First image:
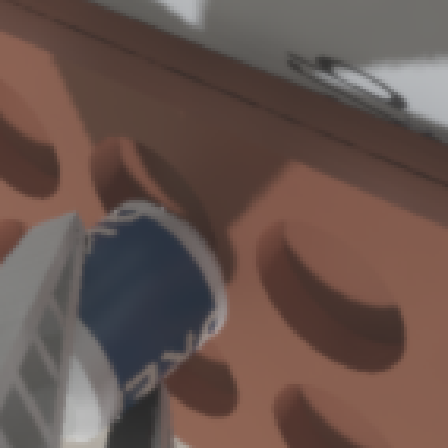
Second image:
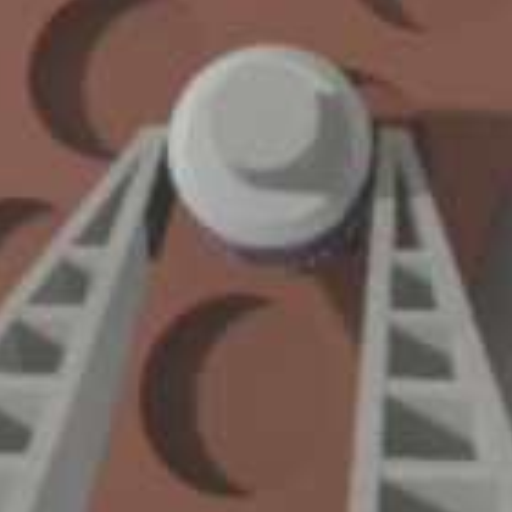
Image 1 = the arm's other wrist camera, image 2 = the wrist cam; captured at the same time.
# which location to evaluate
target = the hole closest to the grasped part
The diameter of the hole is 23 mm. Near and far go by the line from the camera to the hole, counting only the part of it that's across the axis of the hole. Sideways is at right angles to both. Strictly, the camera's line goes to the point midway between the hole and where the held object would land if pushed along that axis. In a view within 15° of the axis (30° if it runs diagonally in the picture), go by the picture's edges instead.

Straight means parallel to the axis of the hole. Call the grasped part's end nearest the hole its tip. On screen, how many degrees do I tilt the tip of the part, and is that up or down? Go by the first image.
3°, up
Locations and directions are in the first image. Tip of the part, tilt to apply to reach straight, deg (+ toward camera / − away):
2°
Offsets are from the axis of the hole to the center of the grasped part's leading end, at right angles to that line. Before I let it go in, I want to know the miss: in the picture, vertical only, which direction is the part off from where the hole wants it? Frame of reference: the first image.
Down
